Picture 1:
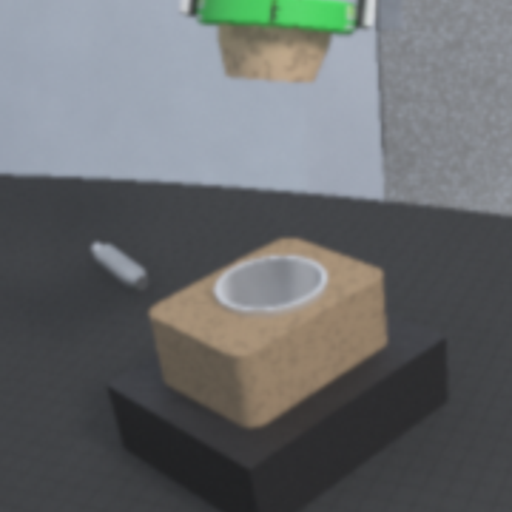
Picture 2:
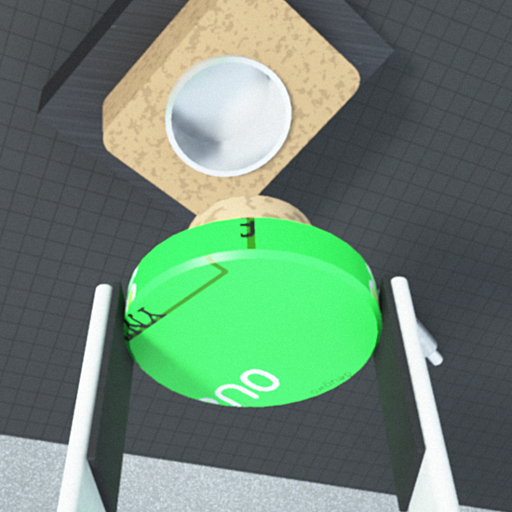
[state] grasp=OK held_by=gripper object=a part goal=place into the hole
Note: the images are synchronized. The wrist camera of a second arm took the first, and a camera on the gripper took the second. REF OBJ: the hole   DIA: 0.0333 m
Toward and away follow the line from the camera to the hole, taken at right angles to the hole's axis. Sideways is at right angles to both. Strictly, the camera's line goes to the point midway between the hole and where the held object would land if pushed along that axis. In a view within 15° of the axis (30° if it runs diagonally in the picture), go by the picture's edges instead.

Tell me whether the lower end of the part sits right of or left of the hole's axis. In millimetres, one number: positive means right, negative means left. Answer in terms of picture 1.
6.6

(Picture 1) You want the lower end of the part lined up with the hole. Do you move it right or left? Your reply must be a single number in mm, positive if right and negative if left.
-6.6

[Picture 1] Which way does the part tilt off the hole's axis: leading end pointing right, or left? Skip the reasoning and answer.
Left

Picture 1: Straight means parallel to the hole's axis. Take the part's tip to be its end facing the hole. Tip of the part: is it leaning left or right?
Left.

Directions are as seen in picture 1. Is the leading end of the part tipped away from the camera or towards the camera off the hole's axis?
Towards

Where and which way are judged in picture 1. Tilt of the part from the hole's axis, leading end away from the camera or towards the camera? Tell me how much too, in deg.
Towards, 15°
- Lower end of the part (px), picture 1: (269, 79)
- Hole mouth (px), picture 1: (270, 281)
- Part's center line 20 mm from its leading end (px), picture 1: (276, 12)
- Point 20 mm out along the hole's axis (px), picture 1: (263, 226)
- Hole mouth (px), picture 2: (229, 118)
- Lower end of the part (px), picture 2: (250, 241)
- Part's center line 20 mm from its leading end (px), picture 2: (252, 321)
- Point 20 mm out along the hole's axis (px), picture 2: (241, 145)
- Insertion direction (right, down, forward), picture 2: [-0.18, -0.44, 0.88]
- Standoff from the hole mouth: 67.6 mm
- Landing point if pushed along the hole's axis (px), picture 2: (206, 122)
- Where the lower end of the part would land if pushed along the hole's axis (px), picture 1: (291, 279)

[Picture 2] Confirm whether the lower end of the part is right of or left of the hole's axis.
Left

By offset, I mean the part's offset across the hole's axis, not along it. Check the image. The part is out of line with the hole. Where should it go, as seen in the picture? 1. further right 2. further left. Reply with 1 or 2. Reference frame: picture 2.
1
